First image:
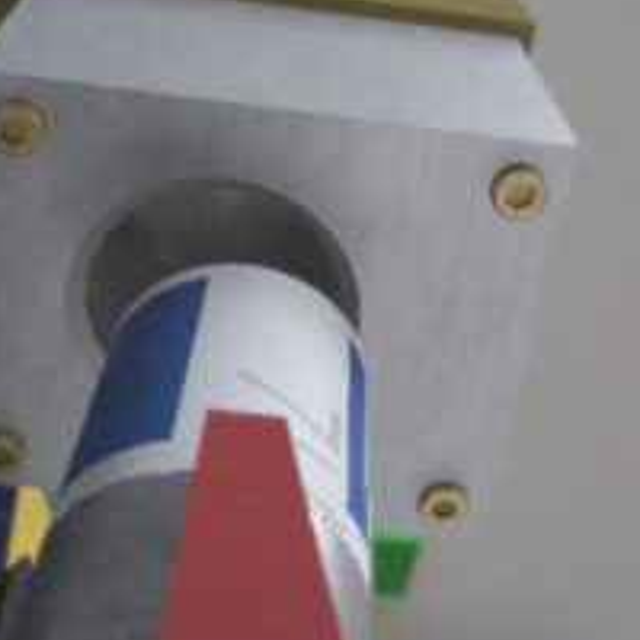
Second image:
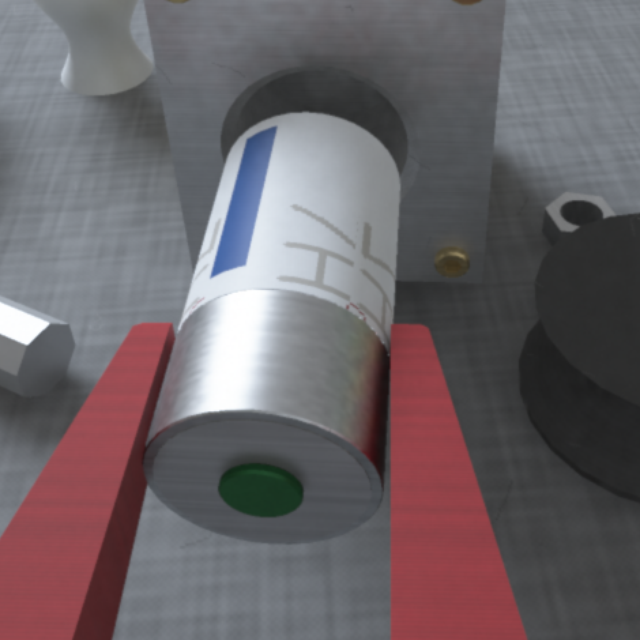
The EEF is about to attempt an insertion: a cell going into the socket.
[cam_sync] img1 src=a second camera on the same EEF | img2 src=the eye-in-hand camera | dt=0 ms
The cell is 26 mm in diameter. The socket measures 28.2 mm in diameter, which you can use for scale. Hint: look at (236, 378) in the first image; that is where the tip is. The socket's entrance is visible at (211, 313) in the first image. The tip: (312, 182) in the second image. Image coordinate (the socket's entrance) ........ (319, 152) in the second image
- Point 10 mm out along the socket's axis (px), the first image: (205, 362)
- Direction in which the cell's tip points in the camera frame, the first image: [0.06, -0.32, 0.95]
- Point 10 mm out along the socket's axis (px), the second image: (313, 191)
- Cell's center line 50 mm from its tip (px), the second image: (262, 485)
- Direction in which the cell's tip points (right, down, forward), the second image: [0.08, -0.65, 0.76]
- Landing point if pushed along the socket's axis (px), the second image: (320, 136)
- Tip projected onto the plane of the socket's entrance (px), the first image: (241, 319)
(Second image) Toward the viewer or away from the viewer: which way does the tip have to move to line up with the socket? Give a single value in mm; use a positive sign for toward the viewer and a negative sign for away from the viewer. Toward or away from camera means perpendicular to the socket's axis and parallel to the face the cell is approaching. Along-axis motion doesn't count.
-3.2
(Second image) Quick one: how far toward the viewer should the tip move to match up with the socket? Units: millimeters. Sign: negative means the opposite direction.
-3.2
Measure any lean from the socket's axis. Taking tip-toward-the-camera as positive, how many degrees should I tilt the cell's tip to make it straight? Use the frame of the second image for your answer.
-3 degrees
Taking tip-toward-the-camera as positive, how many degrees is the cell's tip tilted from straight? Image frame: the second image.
3 degrees
